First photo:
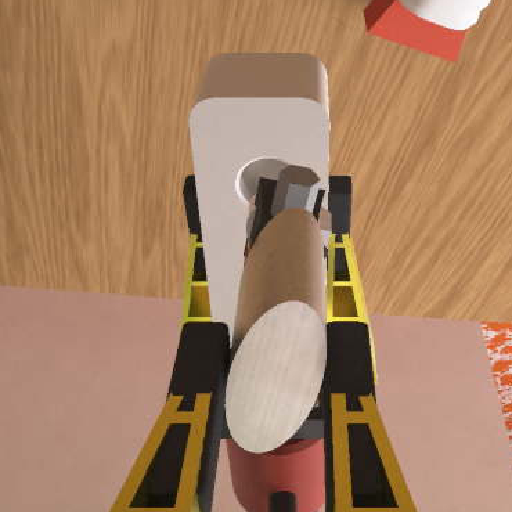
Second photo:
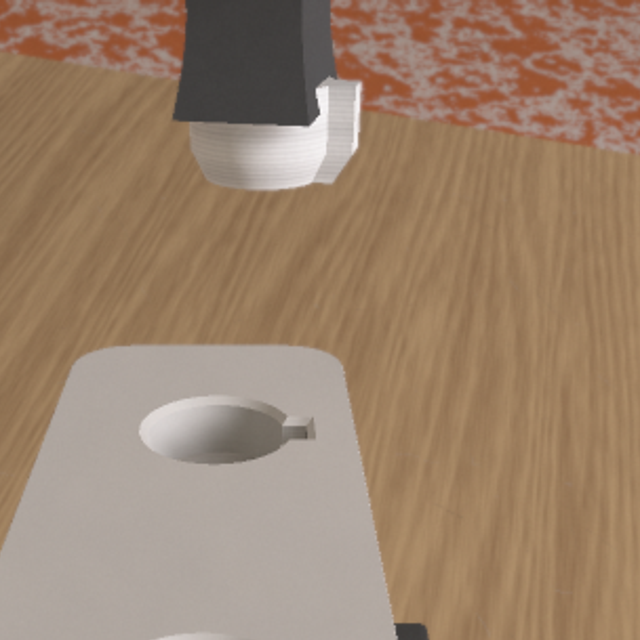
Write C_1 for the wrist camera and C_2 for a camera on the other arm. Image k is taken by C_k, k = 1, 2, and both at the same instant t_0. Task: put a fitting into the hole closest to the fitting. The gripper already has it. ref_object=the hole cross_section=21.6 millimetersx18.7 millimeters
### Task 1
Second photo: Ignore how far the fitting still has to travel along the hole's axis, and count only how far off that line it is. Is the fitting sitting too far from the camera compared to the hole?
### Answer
Yes
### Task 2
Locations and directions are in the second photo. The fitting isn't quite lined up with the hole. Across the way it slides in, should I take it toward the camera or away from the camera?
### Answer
toward
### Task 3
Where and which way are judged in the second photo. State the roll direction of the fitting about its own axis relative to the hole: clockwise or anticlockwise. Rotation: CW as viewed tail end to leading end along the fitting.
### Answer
Clockwise
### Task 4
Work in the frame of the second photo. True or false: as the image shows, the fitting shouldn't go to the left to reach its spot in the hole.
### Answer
False
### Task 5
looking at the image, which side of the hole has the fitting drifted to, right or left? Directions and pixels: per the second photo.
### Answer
right
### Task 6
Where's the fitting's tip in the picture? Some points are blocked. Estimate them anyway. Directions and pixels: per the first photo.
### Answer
x=284, y=204
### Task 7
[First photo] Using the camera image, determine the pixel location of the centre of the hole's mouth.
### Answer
x=268, y=186
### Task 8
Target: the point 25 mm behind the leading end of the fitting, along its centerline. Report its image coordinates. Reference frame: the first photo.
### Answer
x=280, y=263
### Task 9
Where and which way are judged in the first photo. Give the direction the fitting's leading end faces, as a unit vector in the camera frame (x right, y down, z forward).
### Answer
[0.00, -0.60, 0.80]
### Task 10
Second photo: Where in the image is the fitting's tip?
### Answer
x=261, y=176
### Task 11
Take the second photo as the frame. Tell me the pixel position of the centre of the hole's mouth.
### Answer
x=216, y=427
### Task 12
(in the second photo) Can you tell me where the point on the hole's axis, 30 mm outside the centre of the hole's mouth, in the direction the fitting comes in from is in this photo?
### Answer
x=211, y=203
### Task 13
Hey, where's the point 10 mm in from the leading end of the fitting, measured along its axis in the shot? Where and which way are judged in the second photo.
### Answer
x=261, y=94
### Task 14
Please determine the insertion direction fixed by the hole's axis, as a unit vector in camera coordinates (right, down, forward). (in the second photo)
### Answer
[0.00, 0.86, 0.51]
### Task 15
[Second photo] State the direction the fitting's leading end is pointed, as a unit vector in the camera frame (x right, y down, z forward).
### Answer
[0.00, 0.86, 0.51]
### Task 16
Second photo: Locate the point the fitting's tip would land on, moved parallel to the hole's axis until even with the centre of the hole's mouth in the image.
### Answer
x=260, y=388
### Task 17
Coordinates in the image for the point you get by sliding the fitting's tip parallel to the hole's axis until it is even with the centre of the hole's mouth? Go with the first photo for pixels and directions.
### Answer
x=287, y=149
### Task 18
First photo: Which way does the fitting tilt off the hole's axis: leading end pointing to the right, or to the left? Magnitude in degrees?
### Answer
0 degrees
